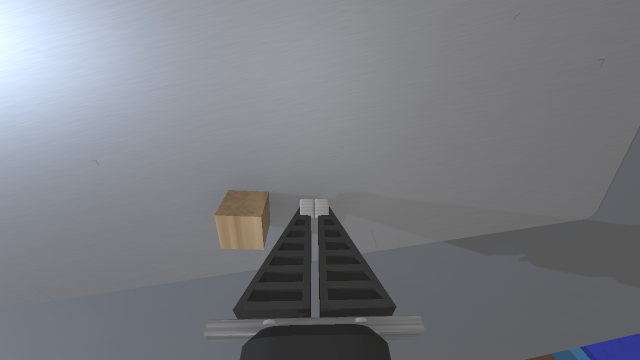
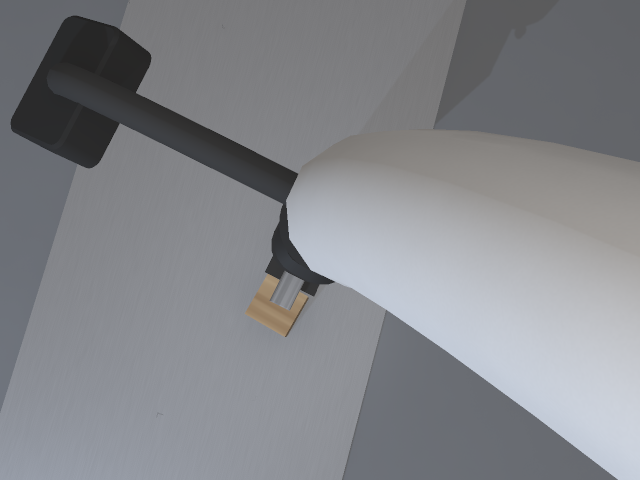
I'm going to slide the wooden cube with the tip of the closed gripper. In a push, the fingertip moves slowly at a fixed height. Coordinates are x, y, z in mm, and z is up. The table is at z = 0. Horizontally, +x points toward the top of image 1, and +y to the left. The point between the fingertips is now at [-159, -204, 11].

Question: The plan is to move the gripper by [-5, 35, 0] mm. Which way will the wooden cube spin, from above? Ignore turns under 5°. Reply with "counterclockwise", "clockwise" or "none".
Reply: none

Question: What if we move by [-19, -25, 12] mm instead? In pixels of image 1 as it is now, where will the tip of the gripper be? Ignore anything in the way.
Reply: [353, 242]

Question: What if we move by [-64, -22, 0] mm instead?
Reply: [343, 272]

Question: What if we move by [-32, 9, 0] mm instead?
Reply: [302, 243]

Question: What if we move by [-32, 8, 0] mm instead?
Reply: [303, 244]

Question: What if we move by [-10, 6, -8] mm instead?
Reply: [306, 211]
